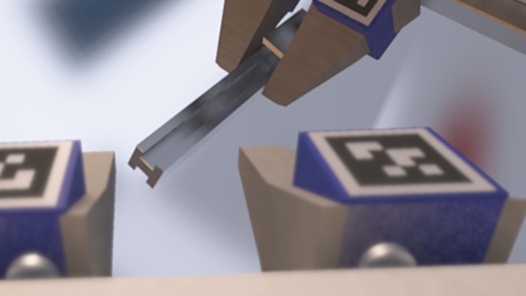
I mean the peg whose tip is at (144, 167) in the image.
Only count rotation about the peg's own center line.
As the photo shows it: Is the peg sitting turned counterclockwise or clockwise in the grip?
clockwise
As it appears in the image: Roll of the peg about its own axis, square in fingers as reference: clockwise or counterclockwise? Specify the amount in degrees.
clockwise, 14 degrees
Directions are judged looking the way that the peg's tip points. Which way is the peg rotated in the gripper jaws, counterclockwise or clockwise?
counterclockwise
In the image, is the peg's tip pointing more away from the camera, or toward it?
toward
